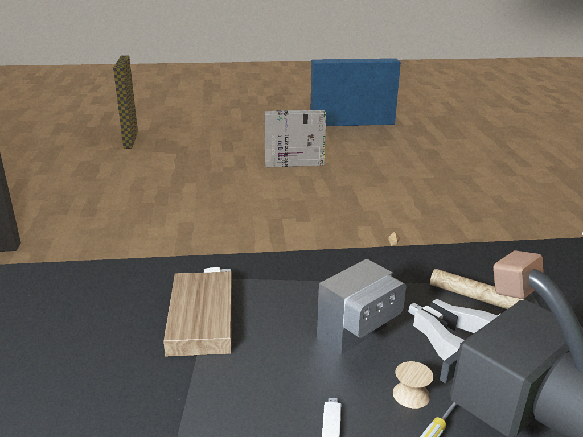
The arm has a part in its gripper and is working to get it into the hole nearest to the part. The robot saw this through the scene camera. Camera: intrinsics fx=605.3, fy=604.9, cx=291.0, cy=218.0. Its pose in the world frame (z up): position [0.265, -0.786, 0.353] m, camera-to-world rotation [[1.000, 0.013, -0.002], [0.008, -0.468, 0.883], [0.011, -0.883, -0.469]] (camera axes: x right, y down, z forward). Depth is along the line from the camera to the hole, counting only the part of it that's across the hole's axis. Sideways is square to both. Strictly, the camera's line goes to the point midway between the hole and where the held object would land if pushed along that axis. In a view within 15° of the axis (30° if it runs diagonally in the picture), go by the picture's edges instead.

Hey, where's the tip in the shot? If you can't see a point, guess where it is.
(411, 306)
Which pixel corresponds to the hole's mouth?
(392, 297)
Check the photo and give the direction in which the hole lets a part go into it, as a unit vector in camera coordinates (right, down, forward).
[-0.67, -0.36, 0.65]
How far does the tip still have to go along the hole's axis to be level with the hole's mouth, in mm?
20 mm
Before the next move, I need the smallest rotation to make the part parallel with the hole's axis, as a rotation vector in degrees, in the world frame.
[0, 0, 0]
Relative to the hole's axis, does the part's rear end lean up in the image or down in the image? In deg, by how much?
Can't tell exactly from this view: somewhere between 20° up and 12° down. A closer look or another angle would help.
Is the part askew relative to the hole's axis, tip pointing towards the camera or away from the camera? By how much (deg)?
Unclear from this view: somewhere between 14° towards and 18° away. I'd look again from closer, or from another side.
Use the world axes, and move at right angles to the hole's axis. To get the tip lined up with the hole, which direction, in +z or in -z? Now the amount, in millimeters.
+z, 1 mm
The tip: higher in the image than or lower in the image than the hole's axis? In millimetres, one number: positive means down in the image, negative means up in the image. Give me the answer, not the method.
-1
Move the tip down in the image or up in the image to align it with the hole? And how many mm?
down, 1 mm
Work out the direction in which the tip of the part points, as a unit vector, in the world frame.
[-0.68, 0.74, 0.01]
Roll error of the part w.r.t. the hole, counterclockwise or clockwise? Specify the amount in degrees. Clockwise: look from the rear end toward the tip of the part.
Unclear from this view: probably between 36° clockwise and 18° counterclockwise. I'd look again from closer, or from another side.
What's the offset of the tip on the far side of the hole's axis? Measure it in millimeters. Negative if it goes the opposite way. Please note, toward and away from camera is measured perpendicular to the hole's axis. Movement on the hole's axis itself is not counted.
3
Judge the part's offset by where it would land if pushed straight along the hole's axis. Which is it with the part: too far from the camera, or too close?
Too far from the camera, 3 mm.
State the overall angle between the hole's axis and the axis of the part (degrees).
1°
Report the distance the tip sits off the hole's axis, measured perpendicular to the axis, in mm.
4 mm
